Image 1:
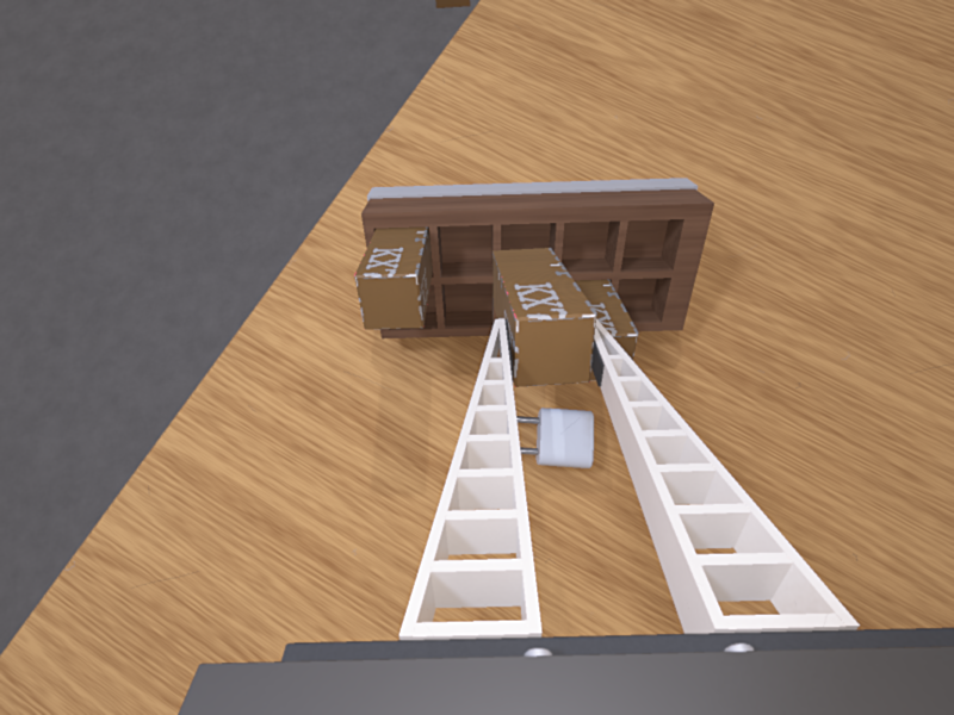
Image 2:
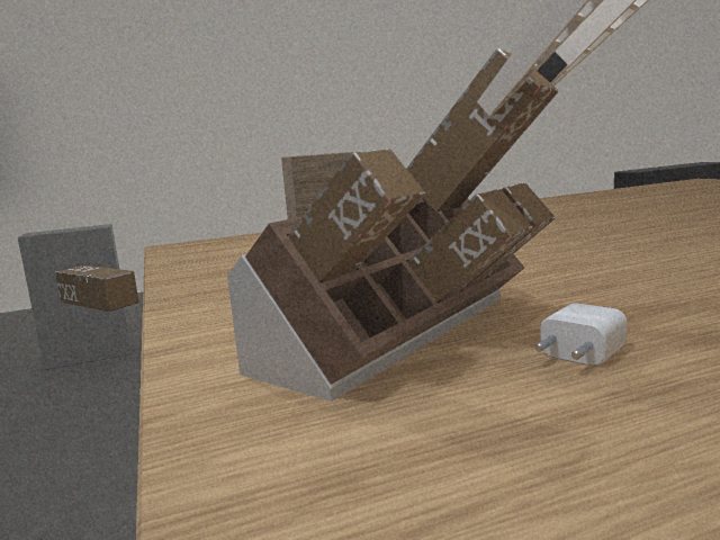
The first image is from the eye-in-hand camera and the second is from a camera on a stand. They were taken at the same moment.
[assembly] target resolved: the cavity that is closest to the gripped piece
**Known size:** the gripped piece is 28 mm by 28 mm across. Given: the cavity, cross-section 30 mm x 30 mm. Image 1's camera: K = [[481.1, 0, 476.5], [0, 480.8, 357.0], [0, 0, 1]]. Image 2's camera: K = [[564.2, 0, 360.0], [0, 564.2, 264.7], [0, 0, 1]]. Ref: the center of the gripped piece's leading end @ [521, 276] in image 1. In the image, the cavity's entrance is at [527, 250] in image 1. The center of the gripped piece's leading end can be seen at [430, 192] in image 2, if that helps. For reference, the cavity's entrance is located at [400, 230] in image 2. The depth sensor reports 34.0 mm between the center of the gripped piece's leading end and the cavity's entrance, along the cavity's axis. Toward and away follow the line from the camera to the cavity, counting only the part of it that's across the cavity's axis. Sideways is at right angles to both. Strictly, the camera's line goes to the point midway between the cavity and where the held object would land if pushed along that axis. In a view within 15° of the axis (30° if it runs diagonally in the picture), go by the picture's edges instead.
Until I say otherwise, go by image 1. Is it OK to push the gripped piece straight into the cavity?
Not yet. Swing the gripped piece's rear end 5° left and 4° away from the camera, pivoting on its tip. Shift the gripped piece 6 mm right and 2 mm away from the camera. Then slide it straight in.
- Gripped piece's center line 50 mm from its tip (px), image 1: [539, 318]
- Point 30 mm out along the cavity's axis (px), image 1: [533, 273]
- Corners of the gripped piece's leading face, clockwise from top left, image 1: [494, 252], [548, 249], [546, 299], [495, 302]
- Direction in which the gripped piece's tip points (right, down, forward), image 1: [-0.07, -0.49, 0.87]
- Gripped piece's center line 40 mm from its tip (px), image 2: [476, 135]
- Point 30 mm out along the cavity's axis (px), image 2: [431, 196]
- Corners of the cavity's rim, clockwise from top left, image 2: [370, 214], [399, 207], [428, 245], [401, 254]
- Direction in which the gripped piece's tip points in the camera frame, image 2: [-0.53, 0.67, 0.53]
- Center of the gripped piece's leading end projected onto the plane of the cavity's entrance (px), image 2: [393, 231]
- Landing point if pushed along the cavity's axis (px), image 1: [515, 250]
